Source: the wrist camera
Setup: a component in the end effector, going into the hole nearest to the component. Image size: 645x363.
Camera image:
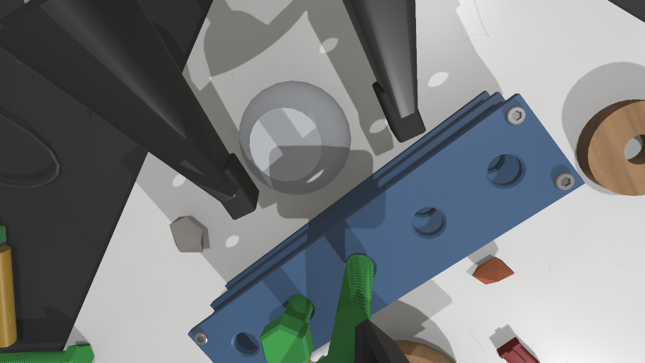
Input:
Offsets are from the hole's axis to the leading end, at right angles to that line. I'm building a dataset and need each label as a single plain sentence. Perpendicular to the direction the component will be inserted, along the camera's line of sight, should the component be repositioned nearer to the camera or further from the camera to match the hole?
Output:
It should be repositioned further from the camera.
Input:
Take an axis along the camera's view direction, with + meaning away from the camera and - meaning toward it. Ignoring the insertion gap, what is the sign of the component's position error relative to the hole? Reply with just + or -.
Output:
-
